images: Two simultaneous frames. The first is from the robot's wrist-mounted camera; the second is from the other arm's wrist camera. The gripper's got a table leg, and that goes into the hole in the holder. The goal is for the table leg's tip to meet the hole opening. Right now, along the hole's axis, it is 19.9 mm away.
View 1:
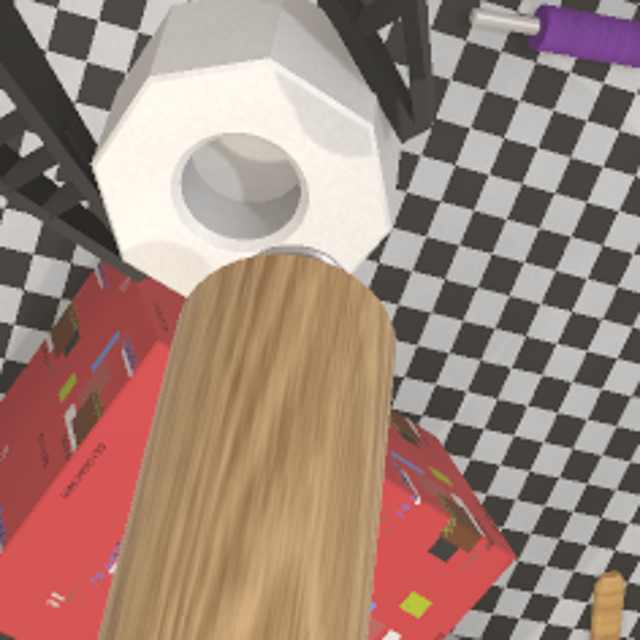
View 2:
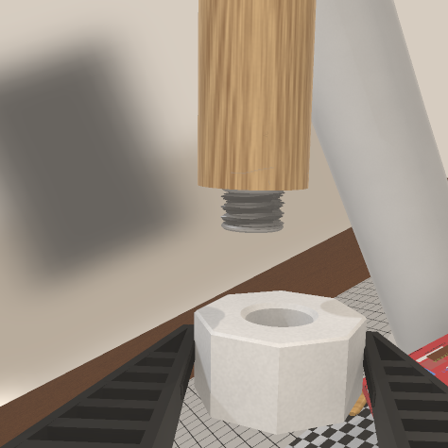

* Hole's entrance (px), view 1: (239, 194)
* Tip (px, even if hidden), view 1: (294, 293)
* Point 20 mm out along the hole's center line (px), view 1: (218, 282)
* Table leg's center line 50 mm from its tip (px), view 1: (243, 582)
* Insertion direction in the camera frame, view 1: [0.16, -0.72, 0.67]
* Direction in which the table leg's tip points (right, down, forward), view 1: [0.16, -0.72, 0.67]
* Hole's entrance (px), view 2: (279, 313)
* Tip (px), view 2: (252, 228)
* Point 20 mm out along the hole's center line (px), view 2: (282, 232)
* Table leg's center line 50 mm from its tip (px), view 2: (257, 14)
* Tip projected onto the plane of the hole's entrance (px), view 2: (250, 305)
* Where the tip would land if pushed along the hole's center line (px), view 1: (310, 204)
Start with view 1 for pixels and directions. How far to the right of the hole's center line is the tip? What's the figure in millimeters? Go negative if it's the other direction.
10
